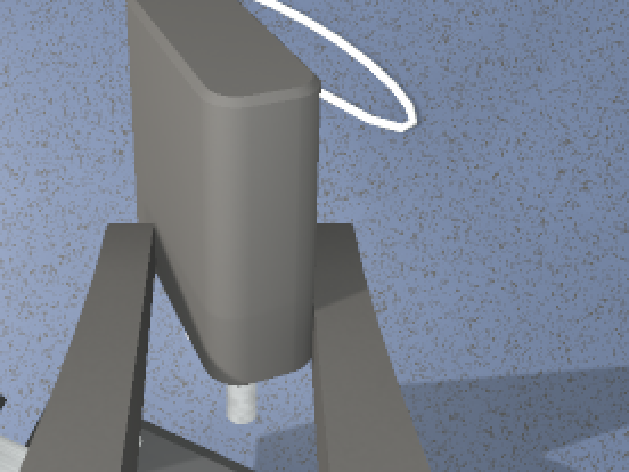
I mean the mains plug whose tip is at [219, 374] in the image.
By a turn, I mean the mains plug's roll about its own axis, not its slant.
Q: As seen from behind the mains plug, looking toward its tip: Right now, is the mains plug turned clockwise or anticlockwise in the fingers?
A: Anticlockwise
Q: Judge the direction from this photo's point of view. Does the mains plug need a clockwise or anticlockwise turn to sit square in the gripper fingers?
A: Clockwise
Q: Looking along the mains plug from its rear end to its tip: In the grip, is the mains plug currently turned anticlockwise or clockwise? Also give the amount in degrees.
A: 21.1 deg anticlockwise
